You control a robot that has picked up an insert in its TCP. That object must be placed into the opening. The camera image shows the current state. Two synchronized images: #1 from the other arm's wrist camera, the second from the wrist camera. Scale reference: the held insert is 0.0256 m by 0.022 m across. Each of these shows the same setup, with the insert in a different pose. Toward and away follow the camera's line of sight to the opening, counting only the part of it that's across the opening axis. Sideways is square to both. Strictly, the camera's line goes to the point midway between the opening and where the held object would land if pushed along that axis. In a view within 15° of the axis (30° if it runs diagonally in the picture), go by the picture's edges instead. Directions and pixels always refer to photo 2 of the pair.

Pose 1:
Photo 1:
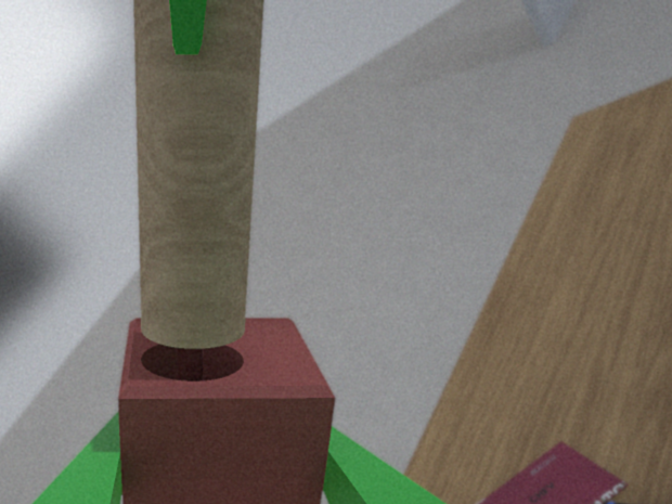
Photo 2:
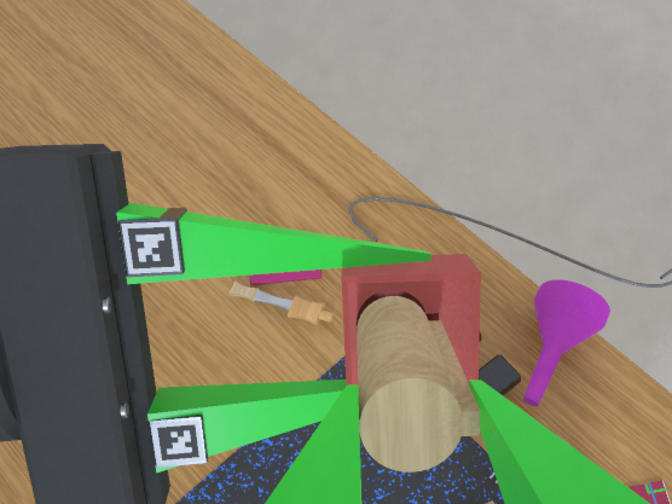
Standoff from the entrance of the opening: 7.1 mm

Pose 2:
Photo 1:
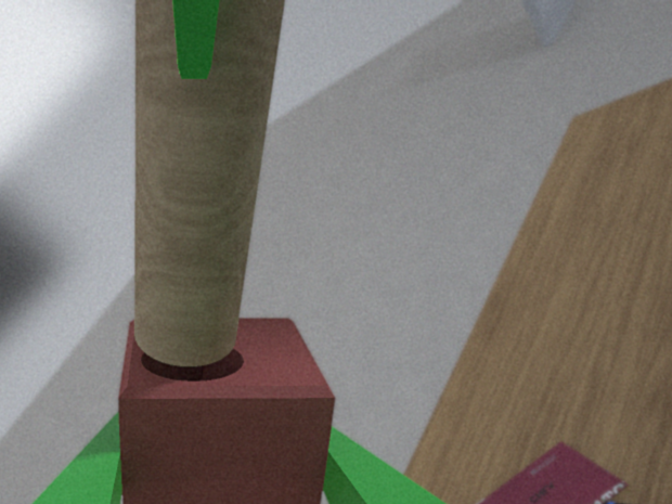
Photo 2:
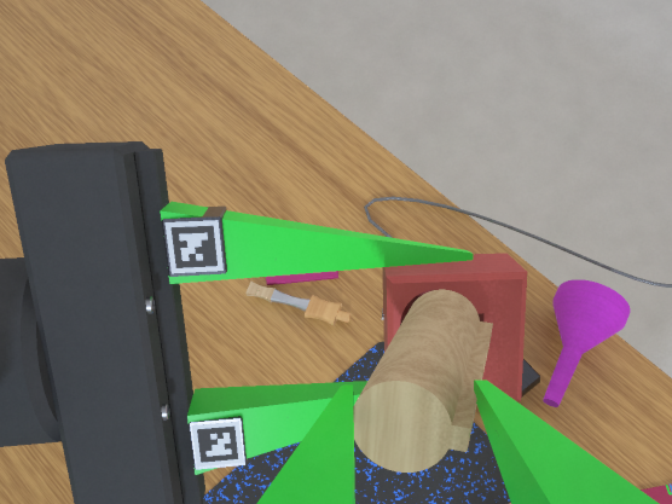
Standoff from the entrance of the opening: 5.3 mm

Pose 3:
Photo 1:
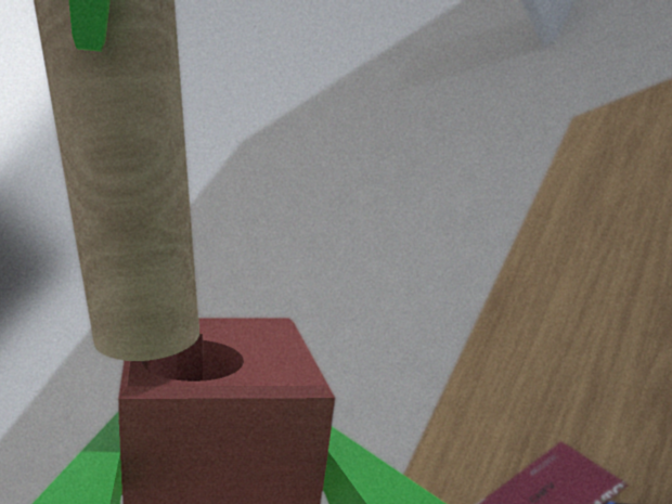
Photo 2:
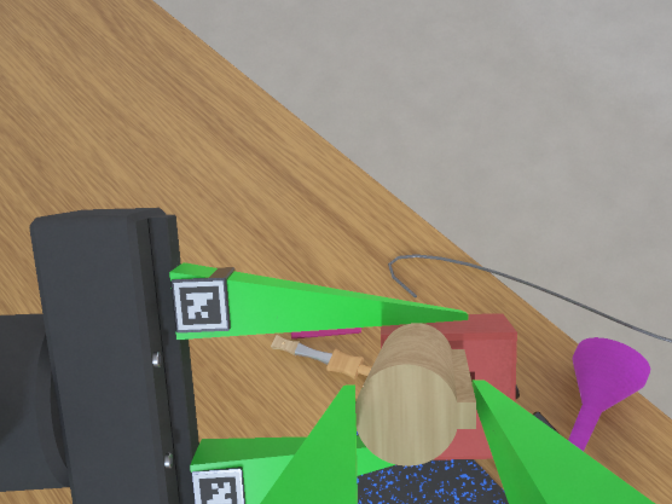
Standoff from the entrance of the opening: 7.1 mm

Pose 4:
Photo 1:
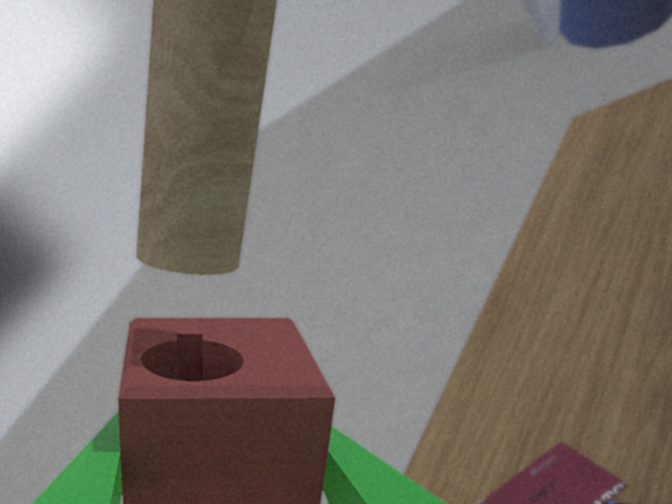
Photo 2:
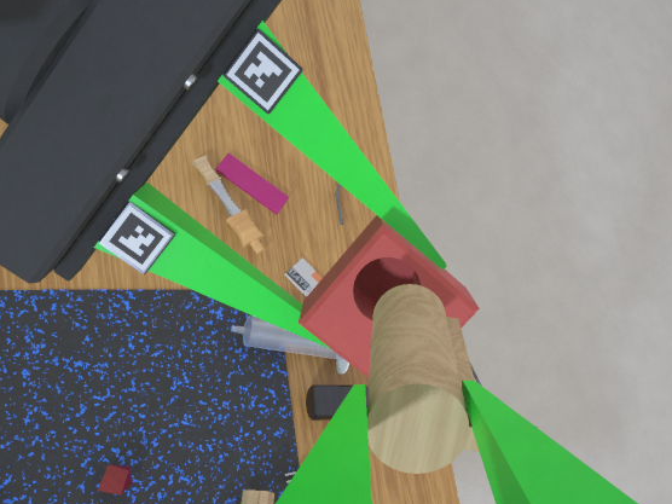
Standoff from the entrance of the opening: 20.1 mm

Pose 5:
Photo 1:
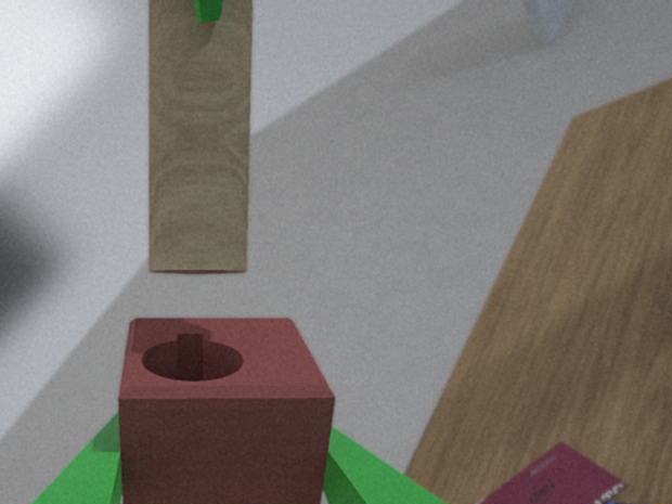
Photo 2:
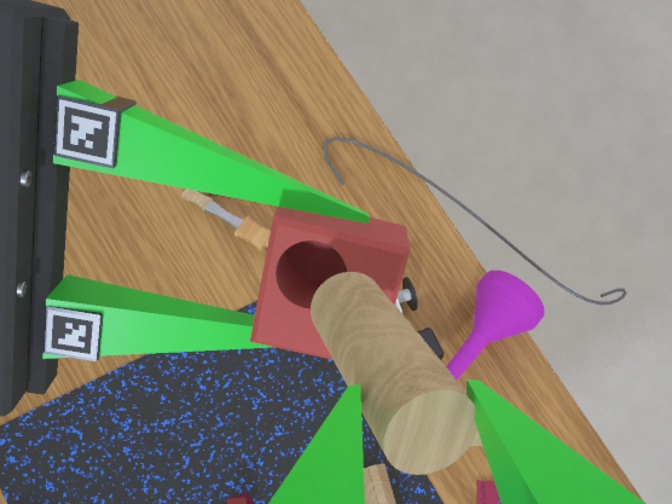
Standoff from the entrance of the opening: 15.9 mm
